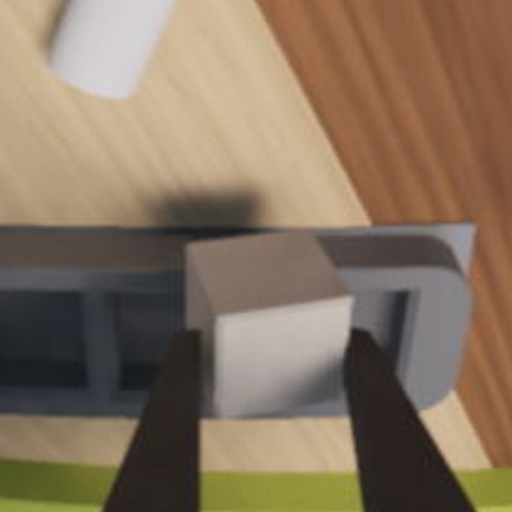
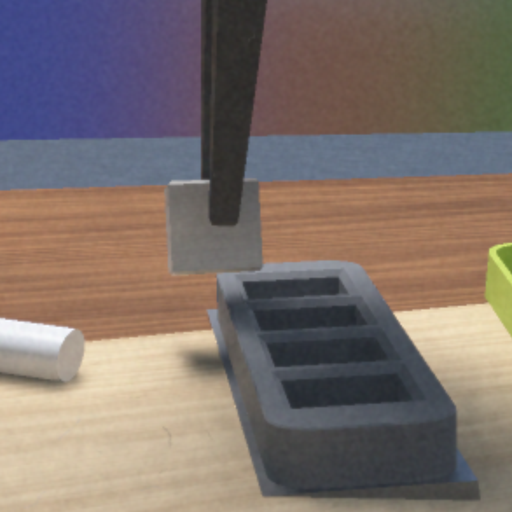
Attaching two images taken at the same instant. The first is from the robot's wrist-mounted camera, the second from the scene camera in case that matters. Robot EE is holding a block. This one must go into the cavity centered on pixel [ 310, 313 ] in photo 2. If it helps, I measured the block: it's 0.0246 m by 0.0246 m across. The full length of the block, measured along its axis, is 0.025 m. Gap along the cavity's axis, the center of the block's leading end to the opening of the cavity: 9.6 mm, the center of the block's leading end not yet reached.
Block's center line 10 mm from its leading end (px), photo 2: (213, 237)
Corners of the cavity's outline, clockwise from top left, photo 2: (252, 303), (355, 298), (371, 323), (262, 329)
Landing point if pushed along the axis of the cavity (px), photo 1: (243, 259)
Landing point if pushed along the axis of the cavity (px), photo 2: (216, 306)
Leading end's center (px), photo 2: (215, 273)
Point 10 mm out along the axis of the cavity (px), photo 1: (179, 378)
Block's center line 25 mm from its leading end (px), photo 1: (283, 362)
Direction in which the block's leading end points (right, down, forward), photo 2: [0.05, 1.00, -0.02]
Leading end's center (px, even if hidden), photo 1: (245, 285)
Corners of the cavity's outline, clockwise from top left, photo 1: (111, 297), (247, 298), (243, 397), (118, 396)
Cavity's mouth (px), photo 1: (180, 349)
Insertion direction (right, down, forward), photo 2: [0.01, 0.98, 0.20]
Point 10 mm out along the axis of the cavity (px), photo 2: (309, 277)
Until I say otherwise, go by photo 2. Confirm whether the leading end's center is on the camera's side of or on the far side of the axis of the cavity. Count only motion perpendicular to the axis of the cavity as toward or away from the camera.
Far side
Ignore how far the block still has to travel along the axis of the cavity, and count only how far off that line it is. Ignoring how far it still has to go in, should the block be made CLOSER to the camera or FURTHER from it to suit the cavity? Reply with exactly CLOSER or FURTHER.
CLOSER
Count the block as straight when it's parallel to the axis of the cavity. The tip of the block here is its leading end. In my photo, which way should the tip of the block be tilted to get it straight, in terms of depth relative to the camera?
Away from the camera
